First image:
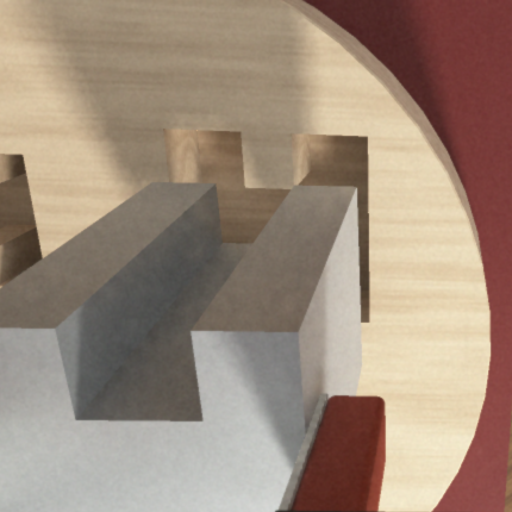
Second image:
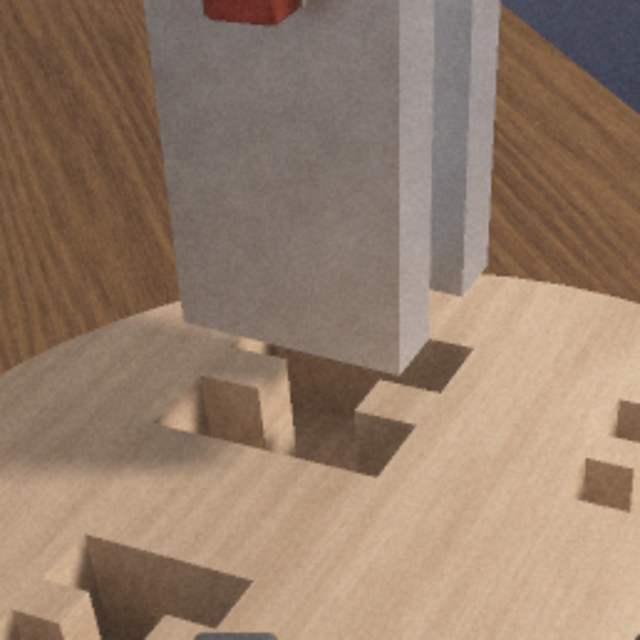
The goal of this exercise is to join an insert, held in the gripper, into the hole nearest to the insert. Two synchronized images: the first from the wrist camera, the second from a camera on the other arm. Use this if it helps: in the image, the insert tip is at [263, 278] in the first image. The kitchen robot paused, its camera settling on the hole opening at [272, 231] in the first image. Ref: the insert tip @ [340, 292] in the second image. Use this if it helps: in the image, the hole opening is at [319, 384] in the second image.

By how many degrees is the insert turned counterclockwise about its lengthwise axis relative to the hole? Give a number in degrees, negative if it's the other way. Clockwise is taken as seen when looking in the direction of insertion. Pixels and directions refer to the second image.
1
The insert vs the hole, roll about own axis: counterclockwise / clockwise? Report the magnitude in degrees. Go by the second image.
1 deg counterclockwise
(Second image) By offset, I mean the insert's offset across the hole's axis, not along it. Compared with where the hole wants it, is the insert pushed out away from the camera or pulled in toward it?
Pulled in
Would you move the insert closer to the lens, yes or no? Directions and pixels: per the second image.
No
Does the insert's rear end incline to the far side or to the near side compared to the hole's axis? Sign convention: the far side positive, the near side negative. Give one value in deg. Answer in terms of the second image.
-1
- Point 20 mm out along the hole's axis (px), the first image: [251, 257]
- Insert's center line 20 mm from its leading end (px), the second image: [337, 185]
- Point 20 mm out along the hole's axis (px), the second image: [310, 287]
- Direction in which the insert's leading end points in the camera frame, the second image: [-0.03, 0.74, 0.67]
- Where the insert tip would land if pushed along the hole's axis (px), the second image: [347, 384]
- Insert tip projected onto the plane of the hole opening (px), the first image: [282, 251]
